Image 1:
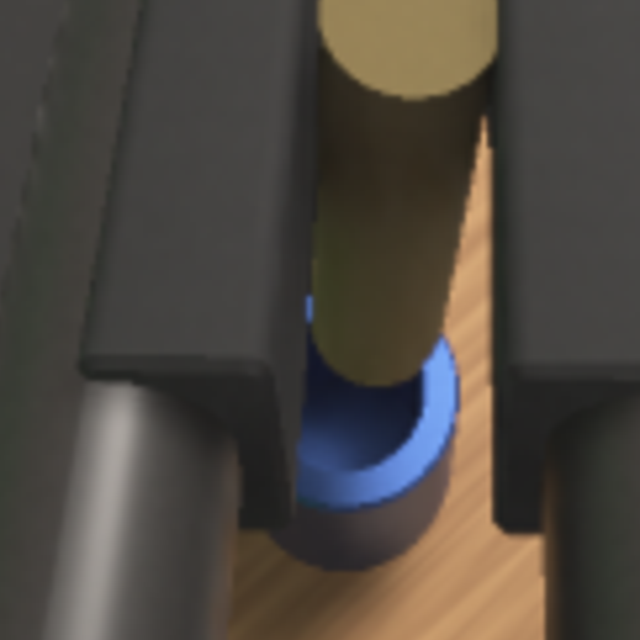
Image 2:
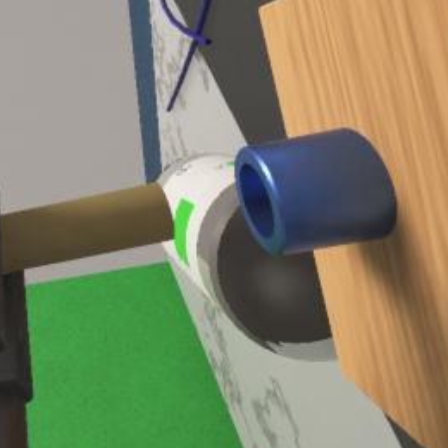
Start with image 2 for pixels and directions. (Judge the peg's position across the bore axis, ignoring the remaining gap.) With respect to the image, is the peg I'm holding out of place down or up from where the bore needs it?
up

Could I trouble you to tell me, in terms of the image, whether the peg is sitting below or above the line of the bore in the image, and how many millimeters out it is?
Above, 1.0 mm

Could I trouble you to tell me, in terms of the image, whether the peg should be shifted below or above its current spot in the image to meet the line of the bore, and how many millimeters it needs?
Below, 1.0 mm

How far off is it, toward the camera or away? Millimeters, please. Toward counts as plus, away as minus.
+2.0 mm

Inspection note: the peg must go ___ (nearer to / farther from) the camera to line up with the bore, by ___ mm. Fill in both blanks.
Farther from, 2.0 mm

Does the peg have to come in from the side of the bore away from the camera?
No

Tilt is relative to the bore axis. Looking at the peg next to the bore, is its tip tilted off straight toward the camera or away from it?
Its tip is tilted off away from the camera.
